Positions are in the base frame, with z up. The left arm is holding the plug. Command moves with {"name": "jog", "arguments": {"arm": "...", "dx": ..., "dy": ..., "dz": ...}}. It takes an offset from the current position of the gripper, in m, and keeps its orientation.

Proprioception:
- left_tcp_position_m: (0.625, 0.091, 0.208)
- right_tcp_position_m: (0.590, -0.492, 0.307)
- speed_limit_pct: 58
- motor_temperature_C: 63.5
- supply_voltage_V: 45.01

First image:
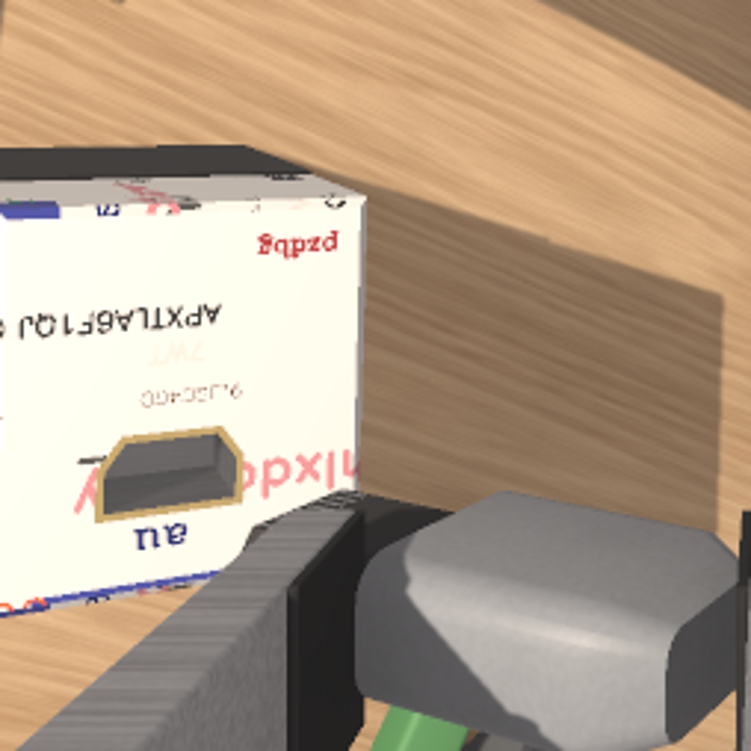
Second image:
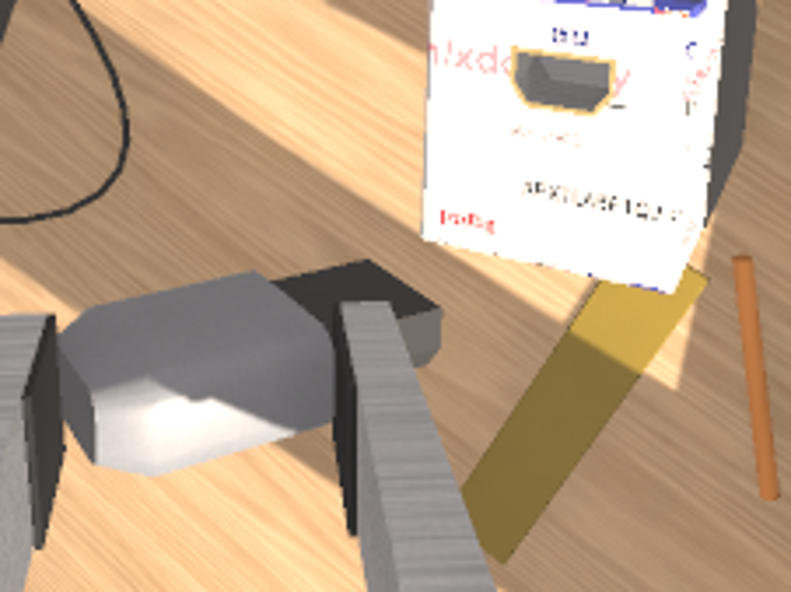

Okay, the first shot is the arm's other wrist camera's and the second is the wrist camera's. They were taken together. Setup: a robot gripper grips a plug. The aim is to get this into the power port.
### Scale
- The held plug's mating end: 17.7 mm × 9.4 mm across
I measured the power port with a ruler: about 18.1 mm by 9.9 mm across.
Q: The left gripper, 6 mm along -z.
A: {"name": "jog", "arguments": {"arm": "left", "dx": 0.000, "dy": 0.000, "dz": -0.006}}
